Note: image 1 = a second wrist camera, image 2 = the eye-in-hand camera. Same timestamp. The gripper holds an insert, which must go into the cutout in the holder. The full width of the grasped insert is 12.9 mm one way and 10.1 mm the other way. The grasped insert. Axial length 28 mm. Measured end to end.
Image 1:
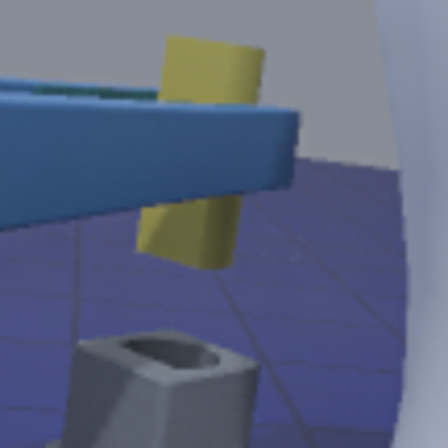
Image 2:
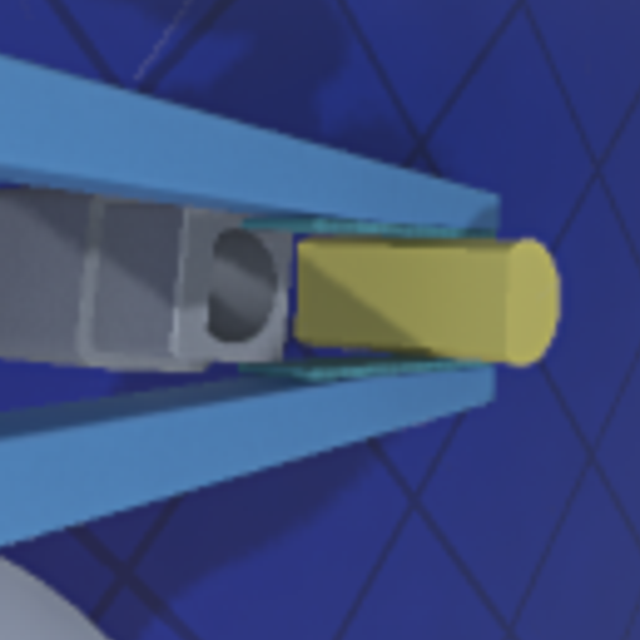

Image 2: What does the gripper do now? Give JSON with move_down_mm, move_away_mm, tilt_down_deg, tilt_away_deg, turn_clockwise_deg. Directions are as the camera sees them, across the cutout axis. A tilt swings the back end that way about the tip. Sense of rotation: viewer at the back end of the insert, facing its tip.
{"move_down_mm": 0.0, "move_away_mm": -0.3, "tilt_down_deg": -1, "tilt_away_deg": 0, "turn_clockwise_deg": 5}
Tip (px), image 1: [184, 257]
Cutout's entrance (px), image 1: [169, 352]
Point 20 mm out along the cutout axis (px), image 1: [190, 202]
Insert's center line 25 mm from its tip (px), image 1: [212, 68]
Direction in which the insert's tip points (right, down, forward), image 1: [-0.15, 0.99, 0.06]
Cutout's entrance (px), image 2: [238, 286]
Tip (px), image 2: [319, 290]
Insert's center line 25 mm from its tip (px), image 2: [499, 300]
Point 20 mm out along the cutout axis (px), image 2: [367, 292]
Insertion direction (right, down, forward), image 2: [-0.86, -0.03, 0.52]
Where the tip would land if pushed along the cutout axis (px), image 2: [240, 286]
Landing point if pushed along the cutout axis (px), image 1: [170, 352]
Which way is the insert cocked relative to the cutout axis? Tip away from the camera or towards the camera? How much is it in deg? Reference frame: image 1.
Away, 0.4°
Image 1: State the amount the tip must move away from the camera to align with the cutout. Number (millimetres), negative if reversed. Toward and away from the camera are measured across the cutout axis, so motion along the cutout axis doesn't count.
-0.2
